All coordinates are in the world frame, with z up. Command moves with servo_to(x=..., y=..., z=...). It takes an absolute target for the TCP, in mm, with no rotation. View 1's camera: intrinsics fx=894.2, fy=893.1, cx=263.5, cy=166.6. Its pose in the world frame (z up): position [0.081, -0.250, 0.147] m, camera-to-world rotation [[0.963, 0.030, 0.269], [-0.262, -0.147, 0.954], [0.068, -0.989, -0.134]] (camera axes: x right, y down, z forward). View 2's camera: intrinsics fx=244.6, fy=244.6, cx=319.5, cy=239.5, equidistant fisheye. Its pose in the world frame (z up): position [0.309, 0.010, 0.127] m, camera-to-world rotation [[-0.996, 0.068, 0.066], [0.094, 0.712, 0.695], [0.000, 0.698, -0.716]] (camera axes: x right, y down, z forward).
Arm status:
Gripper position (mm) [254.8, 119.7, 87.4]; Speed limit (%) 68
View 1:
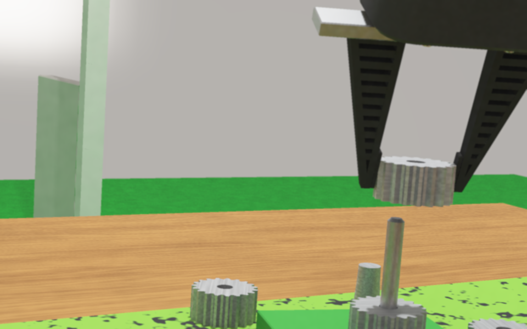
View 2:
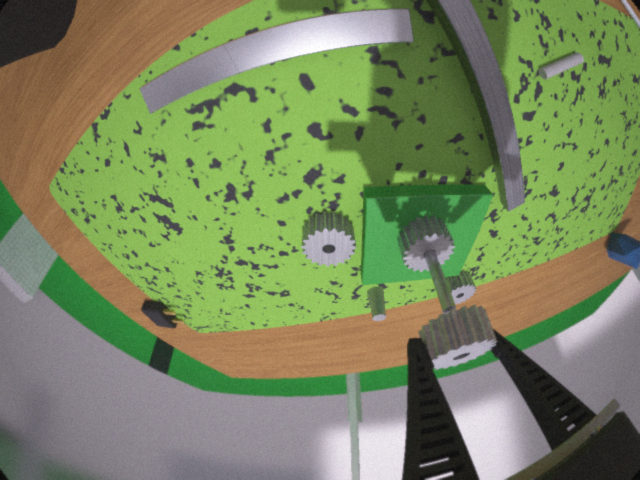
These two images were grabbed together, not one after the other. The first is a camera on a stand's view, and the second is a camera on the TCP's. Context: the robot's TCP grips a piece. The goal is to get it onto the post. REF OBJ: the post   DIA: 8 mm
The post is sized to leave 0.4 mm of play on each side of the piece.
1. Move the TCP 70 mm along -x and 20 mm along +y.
servo_to(x=184.8, y=139.7, z=87.4)
